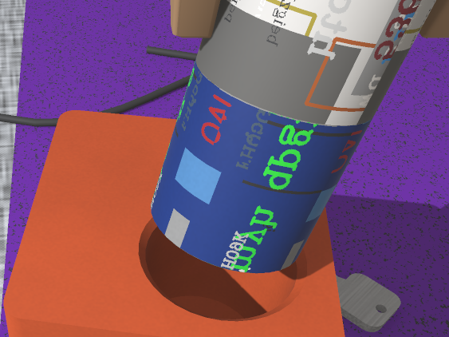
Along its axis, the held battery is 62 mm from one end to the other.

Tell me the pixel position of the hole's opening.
(221, 253)
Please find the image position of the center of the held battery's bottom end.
(224, 224)
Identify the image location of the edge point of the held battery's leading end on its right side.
(299, 250)
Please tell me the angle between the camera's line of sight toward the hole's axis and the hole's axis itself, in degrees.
44
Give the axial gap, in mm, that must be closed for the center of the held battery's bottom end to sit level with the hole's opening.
7.6 mm
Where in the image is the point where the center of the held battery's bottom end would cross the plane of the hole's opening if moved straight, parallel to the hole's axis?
(218, 248)
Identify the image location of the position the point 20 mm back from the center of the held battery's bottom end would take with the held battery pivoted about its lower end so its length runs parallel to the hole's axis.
(244, 149)
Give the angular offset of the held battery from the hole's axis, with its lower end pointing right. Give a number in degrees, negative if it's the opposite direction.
-7
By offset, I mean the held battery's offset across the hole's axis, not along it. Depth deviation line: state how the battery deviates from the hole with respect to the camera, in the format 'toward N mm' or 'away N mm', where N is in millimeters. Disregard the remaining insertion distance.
away 1.2 mm
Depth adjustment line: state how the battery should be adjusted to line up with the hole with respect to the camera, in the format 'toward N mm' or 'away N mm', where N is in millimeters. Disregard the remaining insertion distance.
toward 1.2 mm
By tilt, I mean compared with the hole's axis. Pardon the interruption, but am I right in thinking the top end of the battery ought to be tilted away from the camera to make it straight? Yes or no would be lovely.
No
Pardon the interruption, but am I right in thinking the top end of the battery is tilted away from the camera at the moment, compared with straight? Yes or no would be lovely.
Yes
